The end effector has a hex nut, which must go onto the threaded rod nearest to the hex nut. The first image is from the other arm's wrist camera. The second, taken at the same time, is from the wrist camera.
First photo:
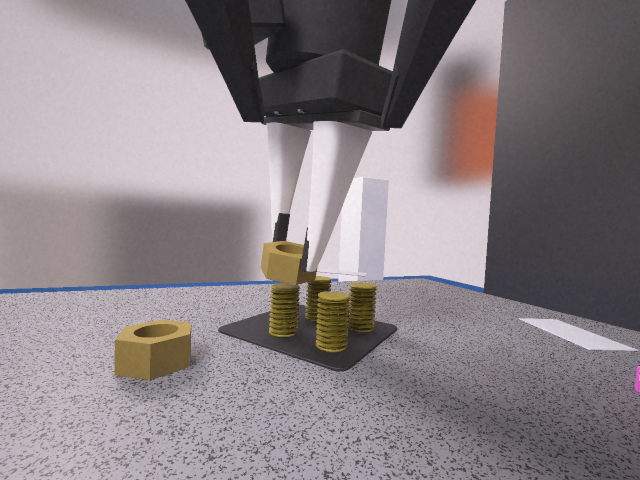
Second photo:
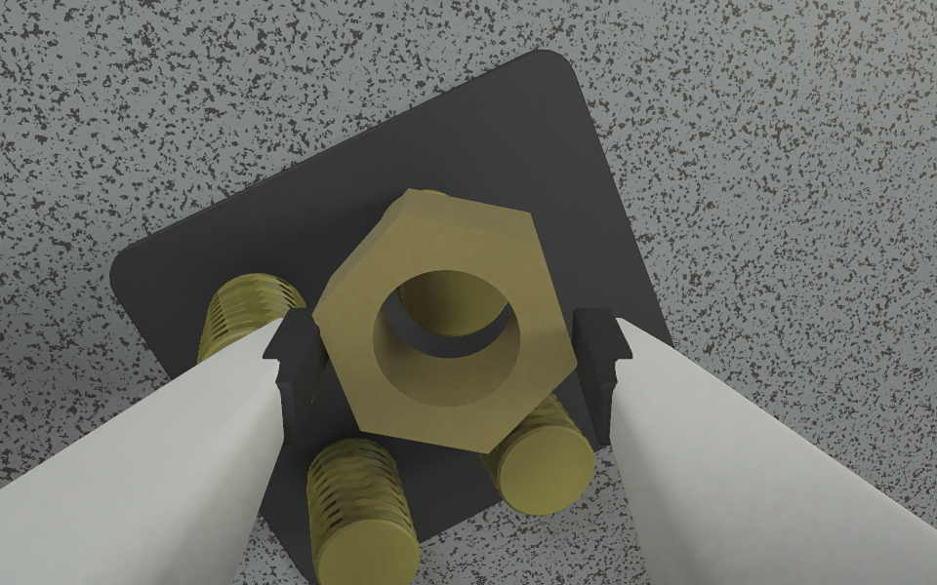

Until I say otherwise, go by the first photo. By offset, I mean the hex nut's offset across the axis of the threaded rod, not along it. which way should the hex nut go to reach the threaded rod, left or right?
left

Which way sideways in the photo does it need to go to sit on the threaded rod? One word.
left

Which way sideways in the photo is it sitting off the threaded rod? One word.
right

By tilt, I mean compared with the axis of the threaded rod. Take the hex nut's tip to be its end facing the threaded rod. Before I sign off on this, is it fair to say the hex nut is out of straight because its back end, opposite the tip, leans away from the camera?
No

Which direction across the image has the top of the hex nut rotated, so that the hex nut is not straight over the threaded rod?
Right

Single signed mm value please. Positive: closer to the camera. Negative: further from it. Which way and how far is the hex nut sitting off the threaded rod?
3.9

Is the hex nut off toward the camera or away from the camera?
toward the camera
